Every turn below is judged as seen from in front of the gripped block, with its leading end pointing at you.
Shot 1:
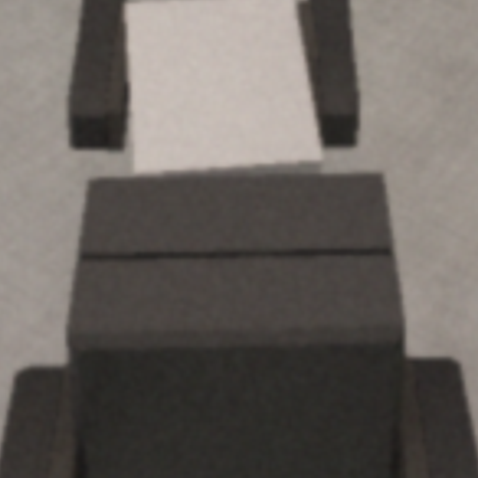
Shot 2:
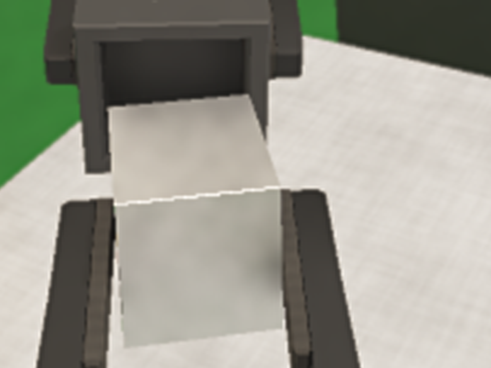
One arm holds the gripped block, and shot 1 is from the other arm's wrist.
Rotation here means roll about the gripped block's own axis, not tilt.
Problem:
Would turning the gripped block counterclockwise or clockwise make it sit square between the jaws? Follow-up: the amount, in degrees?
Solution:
Counterclockwise, 1°

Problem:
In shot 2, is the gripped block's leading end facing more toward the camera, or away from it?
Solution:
Away
